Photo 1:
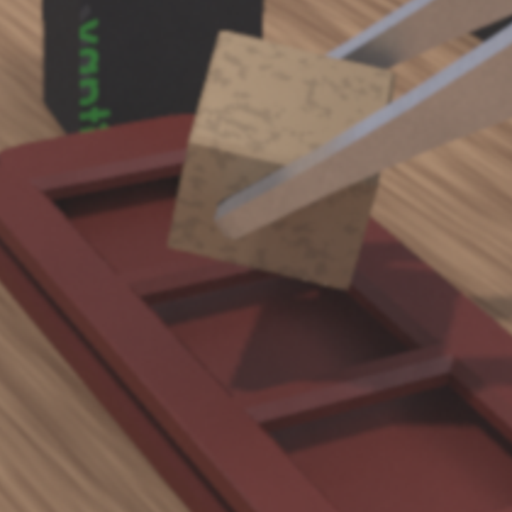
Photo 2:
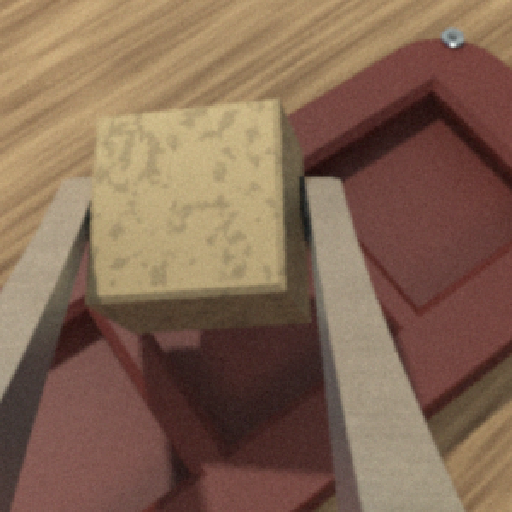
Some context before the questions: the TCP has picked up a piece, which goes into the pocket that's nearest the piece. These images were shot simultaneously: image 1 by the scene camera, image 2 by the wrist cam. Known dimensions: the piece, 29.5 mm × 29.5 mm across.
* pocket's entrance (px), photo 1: [280, 313]
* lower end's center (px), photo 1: [269, 213]
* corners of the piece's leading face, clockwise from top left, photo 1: [202, 142], [360, 180], [341, 288], [172, 248]
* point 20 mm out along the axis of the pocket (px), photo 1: [286, 210]
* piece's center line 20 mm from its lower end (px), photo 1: [293, 120]
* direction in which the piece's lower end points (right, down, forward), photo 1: [-0.19, 0.73, 0.66]
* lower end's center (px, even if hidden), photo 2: [221, 241]
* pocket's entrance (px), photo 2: [252, 304]
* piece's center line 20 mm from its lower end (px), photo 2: [189, 204]
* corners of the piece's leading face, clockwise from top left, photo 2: [145, 172], [298, 157], [305, 318], [140, 328]
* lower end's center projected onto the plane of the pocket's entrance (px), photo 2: [224, 293]
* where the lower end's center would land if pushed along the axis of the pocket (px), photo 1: [264, 327]

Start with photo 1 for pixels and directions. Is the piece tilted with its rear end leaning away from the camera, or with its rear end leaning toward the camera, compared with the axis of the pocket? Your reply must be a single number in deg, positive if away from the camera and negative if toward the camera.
-13

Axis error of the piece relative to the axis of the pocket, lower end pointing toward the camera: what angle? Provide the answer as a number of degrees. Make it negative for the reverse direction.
-13

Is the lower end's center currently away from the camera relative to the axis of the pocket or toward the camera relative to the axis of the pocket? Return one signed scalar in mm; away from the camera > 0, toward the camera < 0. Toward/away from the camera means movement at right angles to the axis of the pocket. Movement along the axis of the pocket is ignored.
-5.2

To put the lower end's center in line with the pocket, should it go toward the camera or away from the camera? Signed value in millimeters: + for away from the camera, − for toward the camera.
+5.2

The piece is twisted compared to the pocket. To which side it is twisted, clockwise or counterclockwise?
Clockwise

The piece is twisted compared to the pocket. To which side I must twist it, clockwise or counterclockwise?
Counterclockwise

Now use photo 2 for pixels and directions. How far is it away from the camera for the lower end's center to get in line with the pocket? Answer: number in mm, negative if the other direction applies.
-2.4

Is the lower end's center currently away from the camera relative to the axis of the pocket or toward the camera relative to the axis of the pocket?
away
